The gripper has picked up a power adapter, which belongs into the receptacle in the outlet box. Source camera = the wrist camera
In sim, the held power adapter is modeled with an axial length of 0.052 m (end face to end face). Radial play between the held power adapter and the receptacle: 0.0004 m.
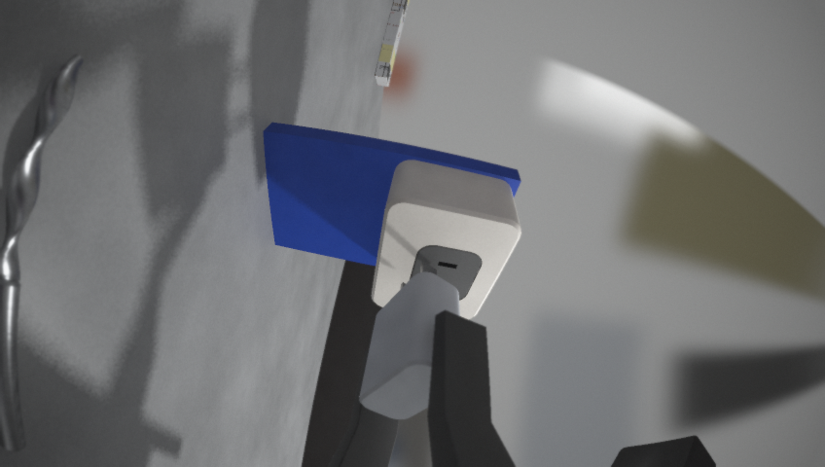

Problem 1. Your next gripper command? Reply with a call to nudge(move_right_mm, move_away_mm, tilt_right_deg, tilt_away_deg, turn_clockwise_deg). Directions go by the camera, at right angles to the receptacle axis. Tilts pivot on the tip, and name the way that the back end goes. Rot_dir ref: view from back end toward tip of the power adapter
nudge(9.4, 0.5, -1, 11, -25)
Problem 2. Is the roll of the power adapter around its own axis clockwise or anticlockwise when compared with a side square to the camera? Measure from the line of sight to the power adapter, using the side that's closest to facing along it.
Clockwise
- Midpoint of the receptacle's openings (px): (443, 276)
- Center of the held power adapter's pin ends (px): (418, 276)
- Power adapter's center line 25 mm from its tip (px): (414, 324)
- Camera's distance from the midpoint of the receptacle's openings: 12.8 cm
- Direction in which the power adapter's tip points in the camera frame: [0.07, -0.51, 0.86]
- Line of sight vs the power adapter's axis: 38 degrees
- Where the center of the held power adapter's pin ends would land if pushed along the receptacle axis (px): (418, 273)
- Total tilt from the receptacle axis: 11 degrees
